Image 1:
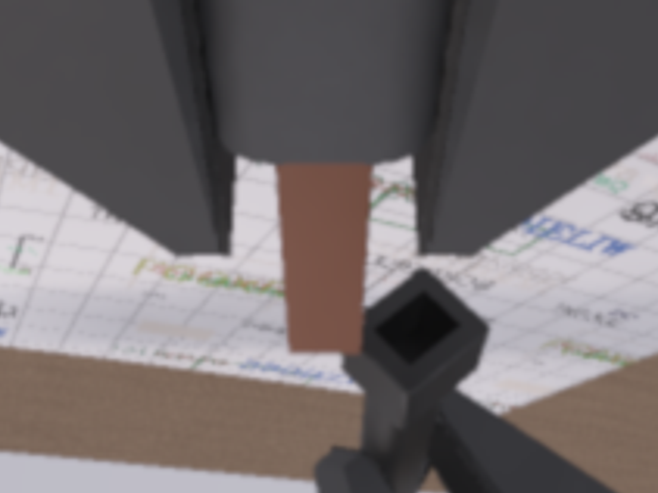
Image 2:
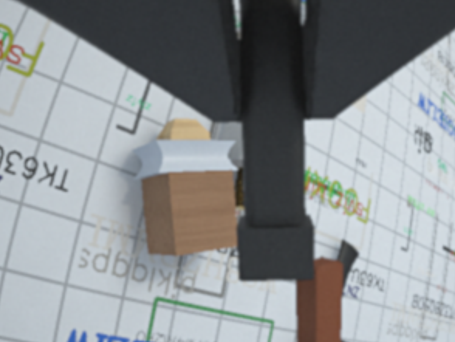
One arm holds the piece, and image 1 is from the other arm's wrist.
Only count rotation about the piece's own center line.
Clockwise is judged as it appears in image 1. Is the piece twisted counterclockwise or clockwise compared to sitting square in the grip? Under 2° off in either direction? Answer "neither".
neither

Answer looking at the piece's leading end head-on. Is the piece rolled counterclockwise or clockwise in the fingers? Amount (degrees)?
0°
